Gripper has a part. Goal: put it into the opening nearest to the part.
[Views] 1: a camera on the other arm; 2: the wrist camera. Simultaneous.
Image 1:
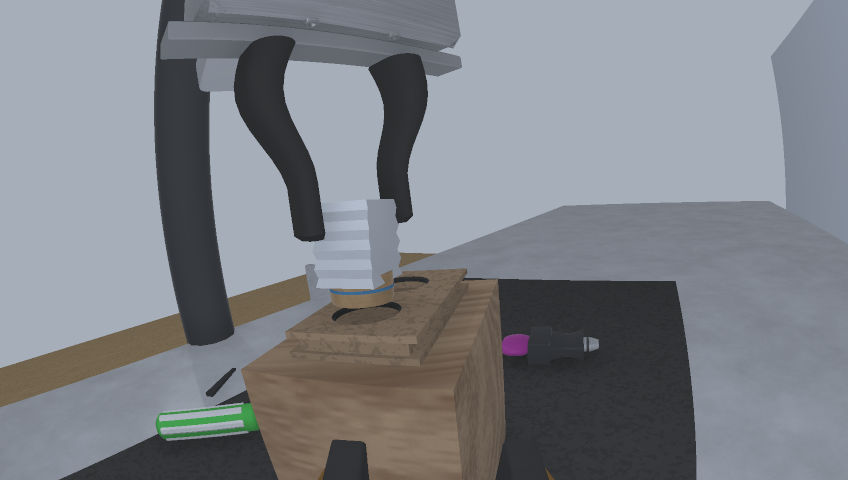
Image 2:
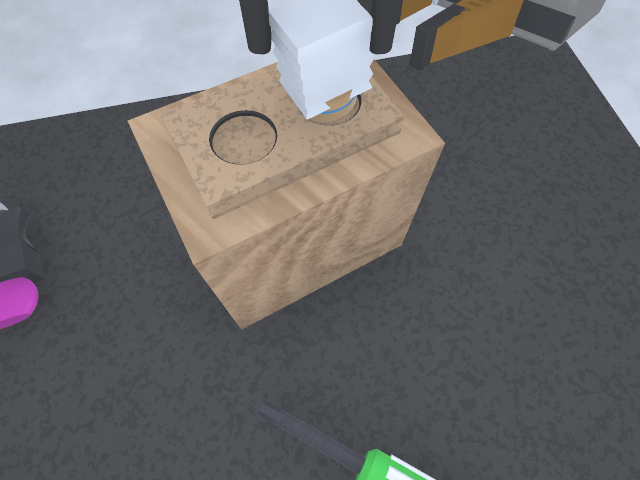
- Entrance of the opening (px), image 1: (366, 312)
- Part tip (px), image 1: (363, 300)
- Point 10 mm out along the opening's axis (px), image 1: (362, 284)
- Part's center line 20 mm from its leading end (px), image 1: (358, 244)
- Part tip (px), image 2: (326, 98)
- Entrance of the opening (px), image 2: (329, 99)
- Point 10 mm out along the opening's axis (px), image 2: (329, 79)
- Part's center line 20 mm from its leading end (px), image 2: (322, 55)
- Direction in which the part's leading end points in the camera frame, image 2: [0.08, 0.42, 0.91]
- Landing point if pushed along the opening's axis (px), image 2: (326, 105)
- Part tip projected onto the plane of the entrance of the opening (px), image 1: (364, 309)

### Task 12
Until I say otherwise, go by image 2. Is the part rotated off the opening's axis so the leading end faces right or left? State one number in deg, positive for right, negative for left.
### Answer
4.5

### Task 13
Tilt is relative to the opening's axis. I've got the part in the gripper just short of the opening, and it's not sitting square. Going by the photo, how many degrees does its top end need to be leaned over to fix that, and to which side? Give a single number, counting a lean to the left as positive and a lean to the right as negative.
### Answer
-4.5°

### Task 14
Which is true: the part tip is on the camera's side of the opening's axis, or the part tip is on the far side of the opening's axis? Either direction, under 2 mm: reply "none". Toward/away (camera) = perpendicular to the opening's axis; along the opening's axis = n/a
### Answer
Camera's side

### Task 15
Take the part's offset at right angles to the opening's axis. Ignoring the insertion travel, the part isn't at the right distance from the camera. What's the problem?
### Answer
It's too close to the camera.

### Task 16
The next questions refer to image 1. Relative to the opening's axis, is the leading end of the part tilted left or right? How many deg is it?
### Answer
3.6° left

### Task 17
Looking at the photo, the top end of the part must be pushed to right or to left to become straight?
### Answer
left
